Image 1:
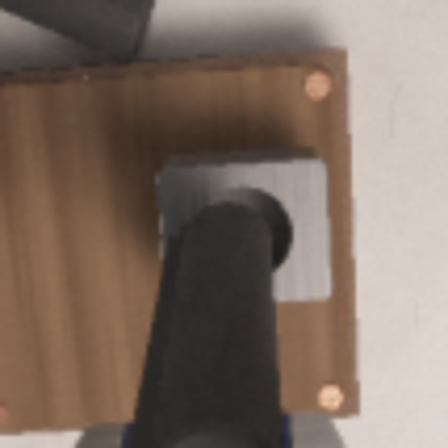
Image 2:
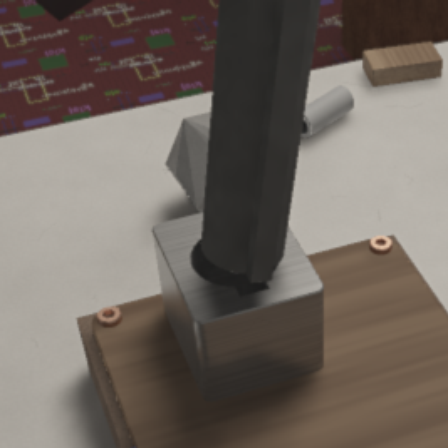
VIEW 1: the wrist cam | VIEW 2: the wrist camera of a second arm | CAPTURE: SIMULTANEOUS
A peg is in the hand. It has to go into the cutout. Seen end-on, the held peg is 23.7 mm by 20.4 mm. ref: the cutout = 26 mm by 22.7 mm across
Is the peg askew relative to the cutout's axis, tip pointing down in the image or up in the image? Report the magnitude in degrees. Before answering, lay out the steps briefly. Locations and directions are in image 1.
Tip at (227, 242)
50 mm back along its center line: (223, 329)
If it were straight, that would be at (218, 291)
The difference has a component of 38.9 px down in the image
At about 5.11 px/mm, that's 38.9 / 5.11 = 7.6 mm
Its tail end leans asin(7.6 / 50) = 9° that way, so its tip points up in the image
So: Up, 9 degrees
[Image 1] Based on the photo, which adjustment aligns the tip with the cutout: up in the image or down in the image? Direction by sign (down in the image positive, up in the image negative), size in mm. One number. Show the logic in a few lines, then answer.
Tip at (227, 242), cutout at (244, 235)
Gap along the axis ≈ 4.4 mm
Pushed straight in, it lands at (228, 239)
Its miss has a component of 4.2 px down in the image
Scale that way ≈ 4.22 px/mm
Offset = 4.2 / 4.22 = 1.0 mm
So: -1.0
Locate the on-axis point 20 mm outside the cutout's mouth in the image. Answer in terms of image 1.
(243, 251)
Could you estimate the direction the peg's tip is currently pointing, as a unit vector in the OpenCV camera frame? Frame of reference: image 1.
[0.02, -0.44, 0.90]
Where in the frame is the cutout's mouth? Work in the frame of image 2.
(235, 255)
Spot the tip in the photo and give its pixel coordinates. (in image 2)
(242, 251)
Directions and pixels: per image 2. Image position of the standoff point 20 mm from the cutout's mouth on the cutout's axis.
(230, 191)
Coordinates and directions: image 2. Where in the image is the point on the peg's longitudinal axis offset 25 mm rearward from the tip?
(252, 163)
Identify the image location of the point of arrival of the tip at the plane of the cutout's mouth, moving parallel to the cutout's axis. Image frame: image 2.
(243, 264)
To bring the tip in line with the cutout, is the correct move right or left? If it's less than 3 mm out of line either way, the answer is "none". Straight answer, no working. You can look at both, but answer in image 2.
none
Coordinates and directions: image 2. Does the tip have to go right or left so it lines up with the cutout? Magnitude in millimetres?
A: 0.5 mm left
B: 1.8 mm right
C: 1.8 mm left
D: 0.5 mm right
C
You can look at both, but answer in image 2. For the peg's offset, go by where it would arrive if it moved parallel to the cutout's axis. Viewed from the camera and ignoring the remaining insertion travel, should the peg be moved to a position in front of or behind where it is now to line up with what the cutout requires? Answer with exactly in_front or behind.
behind
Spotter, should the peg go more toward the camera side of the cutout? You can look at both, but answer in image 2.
No
